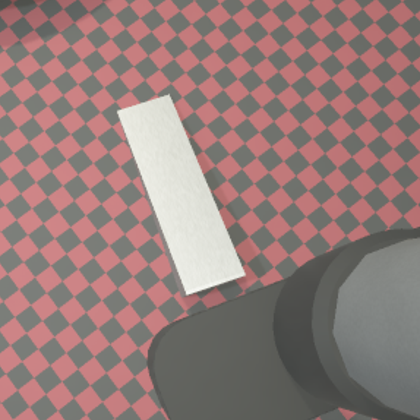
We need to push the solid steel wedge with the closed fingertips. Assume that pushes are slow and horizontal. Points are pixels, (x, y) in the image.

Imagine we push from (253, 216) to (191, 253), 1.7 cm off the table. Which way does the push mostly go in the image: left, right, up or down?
left

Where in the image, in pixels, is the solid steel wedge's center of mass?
(185, 215)

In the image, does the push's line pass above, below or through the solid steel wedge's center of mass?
Below it

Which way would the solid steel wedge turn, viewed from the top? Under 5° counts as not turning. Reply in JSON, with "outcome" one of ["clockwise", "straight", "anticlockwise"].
{"outcome": "clockwise"}
